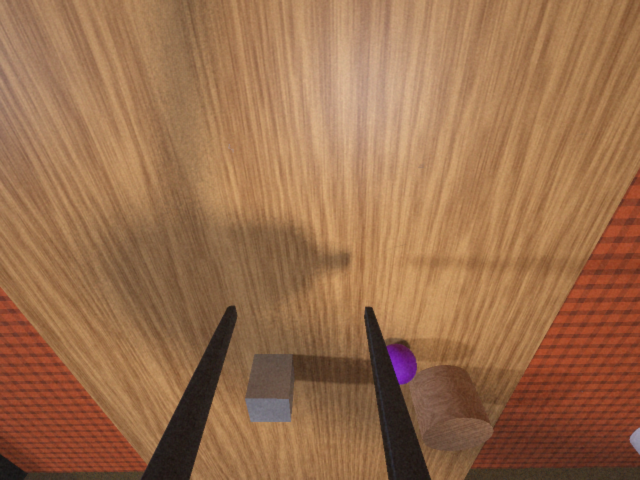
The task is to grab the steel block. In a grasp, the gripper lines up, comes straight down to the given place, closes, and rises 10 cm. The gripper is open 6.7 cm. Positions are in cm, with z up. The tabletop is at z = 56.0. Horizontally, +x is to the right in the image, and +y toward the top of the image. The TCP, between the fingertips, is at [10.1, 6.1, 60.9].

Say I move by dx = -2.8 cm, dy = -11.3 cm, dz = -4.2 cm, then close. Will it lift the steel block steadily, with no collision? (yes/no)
yes
